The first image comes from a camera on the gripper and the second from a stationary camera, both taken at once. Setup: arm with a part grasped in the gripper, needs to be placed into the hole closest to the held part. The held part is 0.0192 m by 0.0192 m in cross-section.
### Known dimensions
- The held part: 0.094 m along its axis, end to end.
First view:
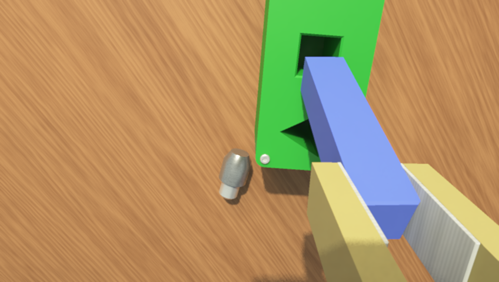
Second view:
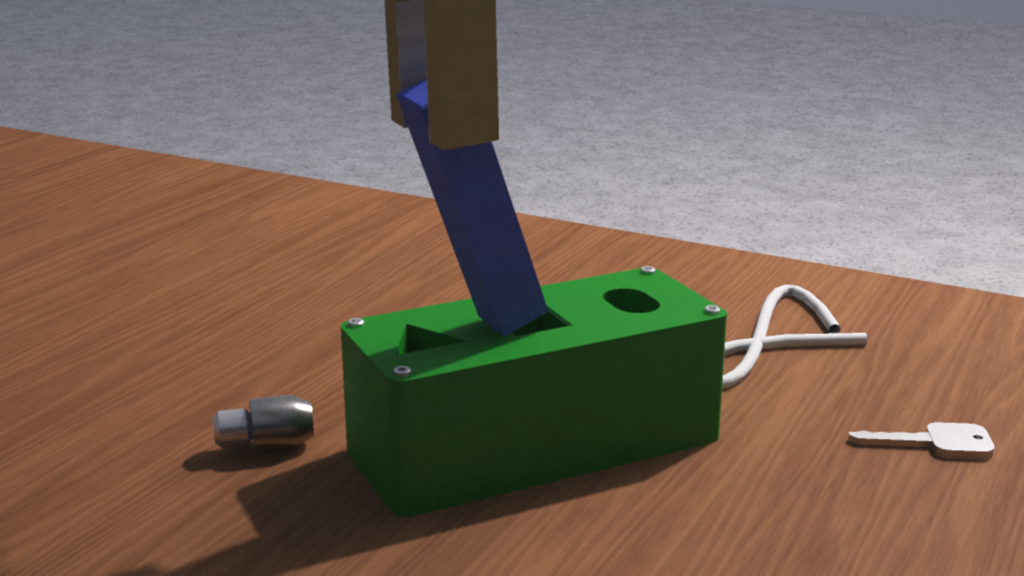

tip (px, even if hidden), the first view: (320,73)
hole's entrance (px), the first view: (318,57)
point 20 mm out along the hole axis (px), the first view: (327,62)
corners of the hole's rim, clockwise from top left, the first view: (301,34), (342,38), (335,78), (296,75)
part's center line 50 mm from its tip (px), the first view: (345,133)
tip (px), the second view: (513,315)
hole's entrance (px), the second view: (530,319)
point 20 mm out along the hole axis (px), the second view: (531,268)
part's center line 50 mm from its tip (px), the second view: (472,200)
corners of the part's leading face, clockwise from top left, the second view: (481,317), (521,294), (546,312), (505,336)
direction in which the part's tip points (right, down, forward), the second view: [0.28, 0.80, 0.54]
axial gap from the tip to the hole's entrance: 4 mm
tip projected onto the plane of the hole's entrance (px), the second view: (513,324)
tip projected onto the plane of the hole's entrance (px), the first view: (319,72)

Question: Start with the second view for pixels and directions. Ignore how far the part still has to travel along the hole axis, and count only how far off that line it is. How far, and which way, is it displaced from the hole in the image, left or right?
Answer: 6 mm left

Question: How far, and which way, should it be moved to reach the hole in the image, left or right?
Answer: 6 mm right

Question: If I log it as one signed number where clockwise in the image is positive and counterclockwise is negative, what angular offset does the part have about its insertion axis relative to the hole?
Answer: -3°

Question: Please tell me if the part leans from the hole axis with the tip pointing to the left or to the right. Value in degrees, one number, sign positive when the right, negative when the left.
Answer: 16

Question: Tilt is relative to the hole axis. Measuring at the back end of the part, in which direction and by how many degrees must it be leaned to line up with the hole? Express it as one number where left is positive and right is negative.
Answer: -16°

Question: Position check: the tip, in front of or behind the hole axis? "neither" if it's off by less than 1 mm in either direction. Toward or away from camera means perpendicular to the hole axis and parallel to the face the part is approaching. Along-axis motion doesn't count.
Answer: in front

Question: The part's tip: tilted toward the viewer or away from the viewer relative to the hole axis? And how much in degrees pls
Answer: away, 13°

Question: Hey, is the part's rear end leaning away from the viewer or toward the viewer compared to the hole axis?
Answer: toward

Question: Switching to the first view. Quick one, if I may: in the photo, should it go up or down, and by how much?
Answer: Up, 8 mm

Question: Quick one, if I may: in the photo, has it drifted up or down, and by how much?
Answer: Down, 8 mm
